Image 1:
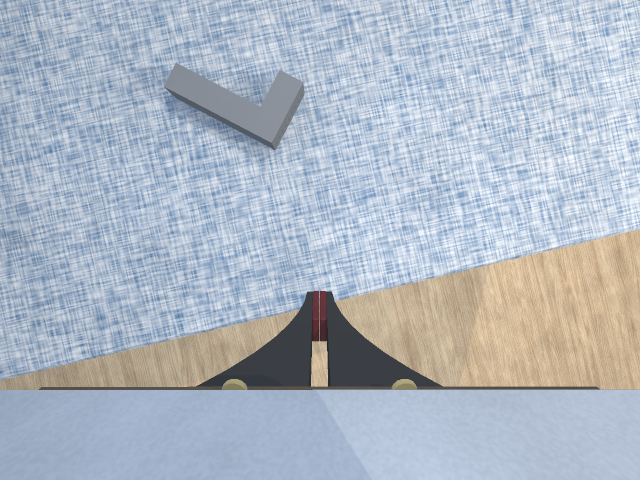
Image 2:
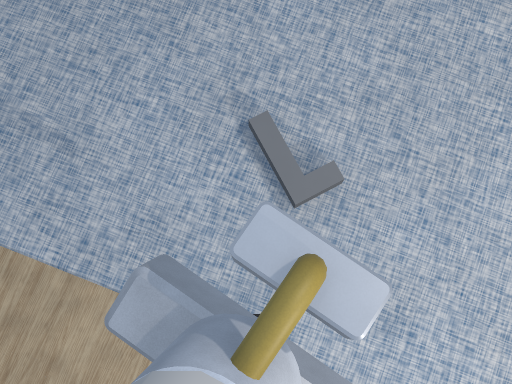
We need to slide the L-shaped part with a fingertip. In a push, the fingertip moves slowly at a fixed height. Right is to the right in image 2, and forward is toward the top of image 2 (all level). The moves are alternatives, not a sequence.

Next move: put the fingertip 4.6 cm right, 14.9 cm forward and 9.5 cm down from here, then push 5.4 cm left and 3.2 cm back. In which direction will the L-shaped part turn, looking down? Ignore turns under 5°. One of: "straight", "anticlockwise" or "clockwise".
anticlockwise

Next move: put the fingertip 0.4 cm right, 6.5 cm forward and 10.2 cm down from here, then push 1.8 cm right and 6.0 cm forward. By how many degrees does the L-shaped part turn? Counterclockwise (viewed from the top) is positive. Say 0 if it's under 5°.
22

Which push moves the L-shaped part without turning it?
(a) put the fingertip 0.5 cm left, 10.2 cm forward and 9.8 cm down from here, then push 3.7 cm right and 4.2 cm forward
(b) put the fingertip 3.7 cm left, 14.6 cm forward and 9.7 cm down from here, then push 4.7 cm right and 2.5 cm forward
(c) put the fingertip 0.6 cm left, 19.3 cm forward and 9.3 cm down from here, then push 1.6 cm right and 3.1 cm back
(c)

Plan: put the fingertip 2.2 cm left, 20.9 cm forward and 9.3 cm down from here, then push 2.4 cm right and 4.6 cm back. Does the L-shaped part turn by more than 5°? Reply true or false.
false

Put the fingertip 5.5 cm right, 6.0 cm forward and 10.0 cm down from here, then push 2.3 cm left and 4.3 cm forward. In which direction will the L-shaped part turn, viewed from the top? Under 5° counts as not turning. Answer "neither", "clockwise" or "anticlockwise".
neither

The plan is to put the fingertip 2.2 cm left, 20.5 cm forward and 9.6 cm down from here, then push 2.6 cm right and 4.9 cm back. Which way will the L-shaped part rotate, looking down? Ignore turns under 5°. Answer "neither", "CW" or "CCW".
neither

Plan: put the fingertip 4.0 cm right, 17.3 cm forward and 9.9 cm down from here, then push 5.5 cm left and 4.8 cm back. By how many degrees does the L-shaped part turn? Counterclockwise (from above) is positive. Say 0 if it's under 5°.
53
